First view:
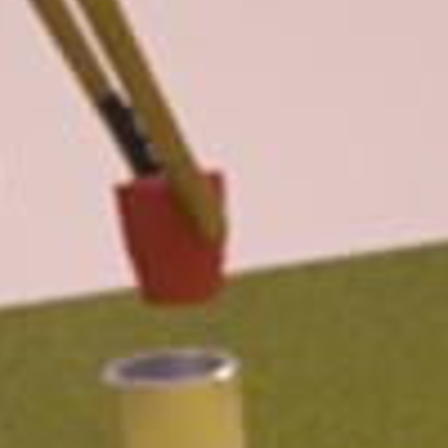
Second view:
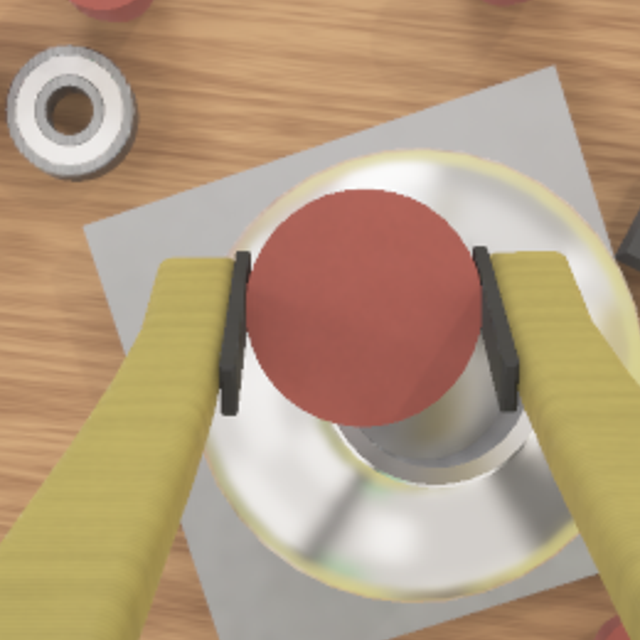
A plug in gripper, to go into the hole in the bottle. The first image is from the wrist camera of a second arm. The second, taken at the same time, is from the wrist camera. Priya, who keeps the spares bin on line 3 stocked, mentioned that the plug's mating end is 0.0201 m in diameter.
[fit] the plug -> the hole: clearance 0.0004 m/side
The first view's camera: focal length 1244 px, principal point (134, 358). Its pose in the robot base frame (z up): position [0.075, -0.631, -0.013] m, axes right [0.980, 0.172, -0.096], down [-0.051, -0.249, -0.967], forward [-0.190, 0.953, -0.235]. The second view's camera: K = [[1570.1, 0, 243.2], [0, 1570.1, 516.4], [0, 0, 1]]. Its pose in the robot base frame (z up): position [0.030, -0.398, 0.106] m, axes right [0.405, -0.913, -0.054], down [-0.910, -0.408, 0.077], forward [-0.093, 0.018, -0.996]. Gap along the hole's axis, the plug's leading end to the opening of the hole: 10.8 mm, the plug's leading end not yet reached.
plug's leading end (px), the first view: (183, 298)
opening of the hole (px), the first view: (169, 366)
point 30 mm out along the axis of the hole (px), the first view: (154, 207)
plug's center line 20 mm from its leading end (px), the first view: (170, 194)
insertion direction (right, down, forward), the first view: [0.10, 0.97, 0.24]
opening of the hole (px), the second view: (436, 373)
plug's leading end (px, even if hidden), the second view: (359, 313)
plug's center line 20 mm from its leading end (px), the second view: (362, 309)
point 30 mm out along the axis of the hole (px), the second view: (458, 369)
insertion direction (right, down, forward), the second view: [0.05, -0.08, 1.00]
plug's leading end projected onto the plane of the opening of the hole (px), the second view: (357, 318)
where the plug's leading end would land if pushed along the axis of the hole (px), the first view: (187, 352)
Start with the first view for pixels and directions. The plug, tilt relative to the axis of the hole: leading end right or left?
right
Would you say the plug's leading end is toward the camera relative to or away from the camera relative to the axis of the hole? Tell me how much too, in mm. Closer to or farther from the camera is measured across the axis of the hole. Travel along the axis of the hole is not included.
away, 10.1 mm
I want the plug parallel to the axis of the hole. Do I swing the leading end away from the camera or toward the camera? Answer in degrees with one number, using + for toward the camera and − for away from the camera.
0
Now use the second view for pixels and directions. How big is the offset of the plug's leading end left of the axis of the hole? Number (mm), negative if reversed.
8.8
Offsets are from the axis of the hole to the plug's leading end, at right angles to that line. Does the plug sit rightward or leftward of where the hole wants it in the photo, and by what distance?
Leftward, 8.8 mm
